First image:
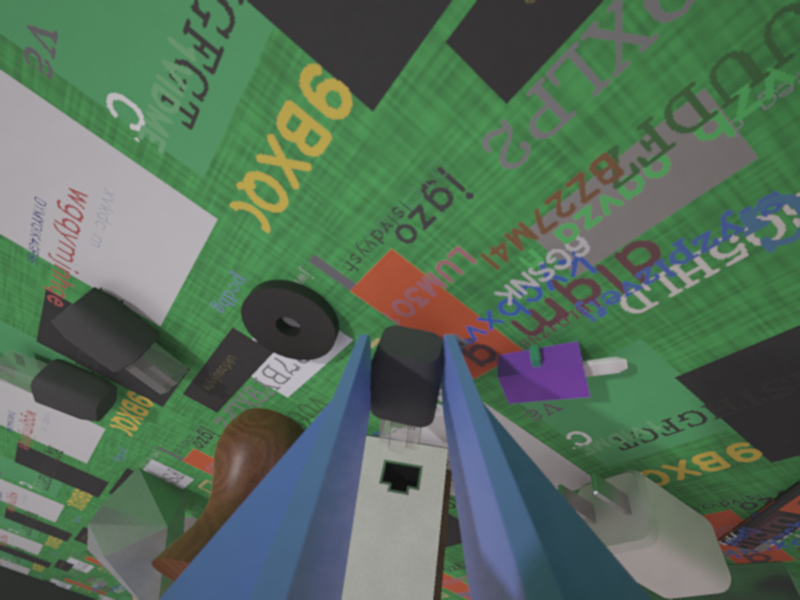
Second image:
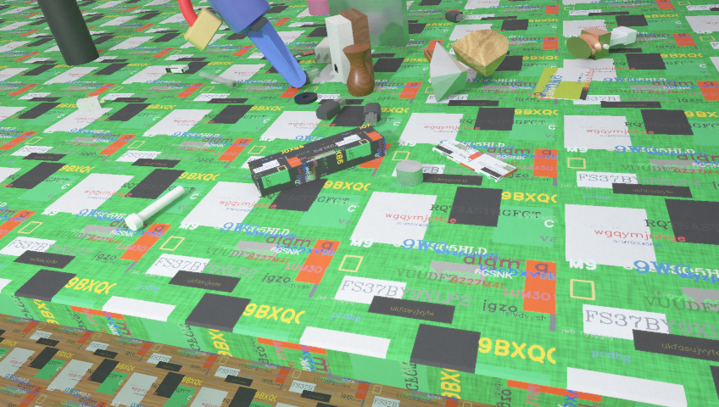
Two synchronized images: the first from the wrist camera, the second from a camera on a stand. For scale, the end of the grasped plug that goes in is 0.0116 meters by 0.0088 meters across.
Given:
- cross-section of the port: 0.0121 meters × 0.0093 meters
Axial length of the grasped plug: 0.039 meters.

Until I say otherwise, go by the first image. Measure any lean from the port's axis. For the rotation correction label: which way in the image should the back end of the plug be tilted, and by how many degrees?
Left, 4°

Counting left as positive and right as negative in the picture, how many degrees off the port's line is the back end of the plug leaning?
-4°

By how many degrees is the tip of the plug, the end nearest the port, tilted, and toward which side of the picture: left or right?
4° to the left

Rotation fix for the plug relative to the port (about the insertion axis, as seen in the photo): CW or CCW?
CCW

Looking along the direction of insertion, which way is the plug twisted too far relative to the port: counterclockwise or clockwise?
clockwise

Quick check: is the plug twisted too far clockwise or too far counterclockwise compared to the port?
clockwise

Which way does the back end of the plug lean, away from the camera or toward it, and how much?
Away from the camera, 4 degrees.

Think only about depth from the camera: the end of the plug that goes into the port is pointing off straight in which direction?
Toward the camera

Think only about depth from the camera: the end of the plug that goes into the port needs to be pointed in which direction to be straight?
Away from the camera
